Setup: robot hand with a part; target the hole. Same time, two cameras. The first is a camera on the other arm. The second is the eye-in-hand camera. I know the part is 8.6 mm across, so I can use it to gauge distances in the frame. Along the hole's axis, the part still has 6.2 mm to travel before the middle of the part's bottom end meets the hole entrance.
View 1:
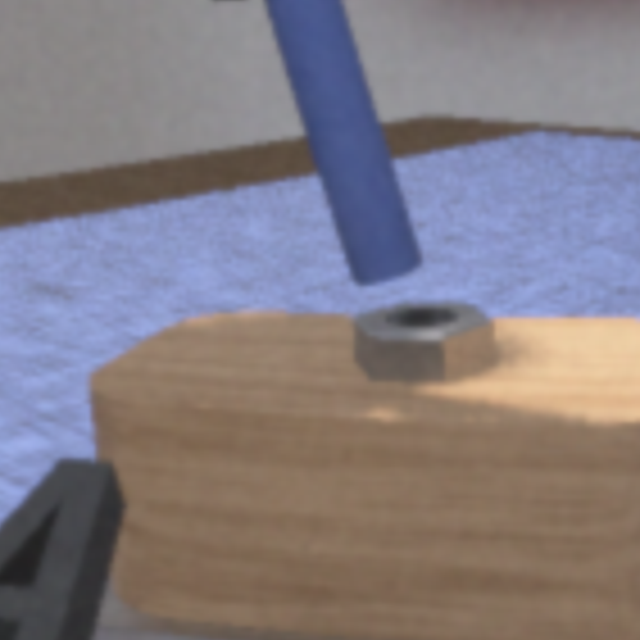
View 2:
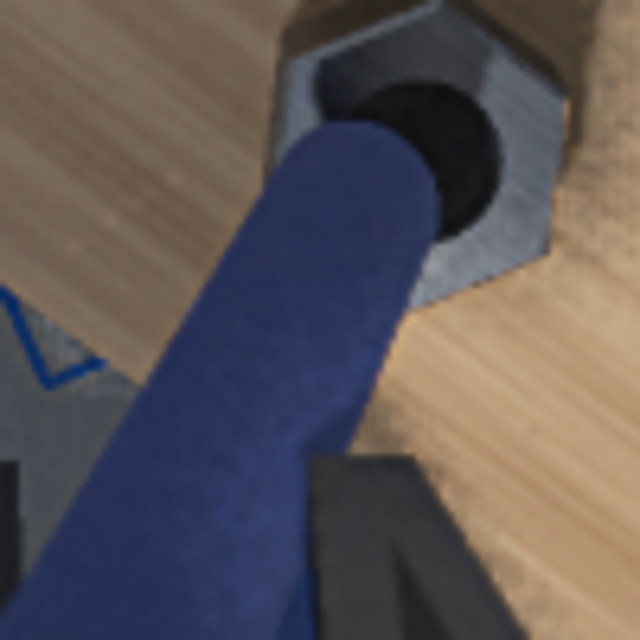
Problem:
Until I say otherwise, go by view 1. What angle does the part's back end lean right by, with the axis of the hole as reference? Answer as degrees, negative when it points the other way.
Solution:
-14
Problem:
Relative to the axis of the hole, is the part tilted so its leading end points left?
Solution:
No
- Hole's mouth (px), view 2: (419, 162)
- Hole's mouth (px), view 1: (422, 317)
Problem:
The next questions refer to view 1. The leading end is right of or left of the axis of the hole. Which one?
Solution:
Left
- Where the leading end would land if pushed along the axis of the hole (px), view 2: (344, 160)
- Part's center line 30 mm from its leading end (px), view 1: (311, 26)
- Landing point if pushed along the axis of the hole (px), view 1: (391, 321)
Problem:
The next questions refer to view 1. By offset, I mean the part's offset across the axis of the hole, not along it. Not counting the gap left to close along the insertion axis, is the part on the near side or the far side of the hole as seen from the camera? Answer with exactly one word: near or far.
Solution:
near
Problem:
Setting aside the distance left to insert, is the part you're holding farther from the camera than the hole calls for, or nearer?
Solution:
Nearer
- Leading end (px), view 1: (388, 270)
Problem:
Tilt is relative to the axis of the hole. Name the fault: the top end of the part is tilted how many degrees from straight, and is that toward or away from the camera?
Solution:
5 degrees toward the camera
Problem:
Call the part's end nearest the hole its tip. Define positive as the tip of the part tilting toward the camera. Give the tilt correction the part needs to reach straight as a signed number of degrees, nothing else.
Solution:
5
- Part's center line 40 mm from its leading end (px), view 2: (160, 592)
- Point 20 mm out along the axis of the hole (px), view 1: (413, 151)
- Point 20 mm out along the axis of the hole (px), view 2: (467, 319)
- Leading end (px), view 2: (354, 204)
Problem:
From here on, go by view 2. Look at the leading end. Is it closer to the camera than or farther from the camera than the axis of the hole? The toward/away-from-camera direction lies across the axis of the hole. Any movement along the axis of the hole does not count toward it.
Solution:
Closer
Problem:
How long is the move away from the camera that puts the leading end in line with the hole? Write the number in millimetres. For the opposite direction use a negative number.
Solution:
1.1
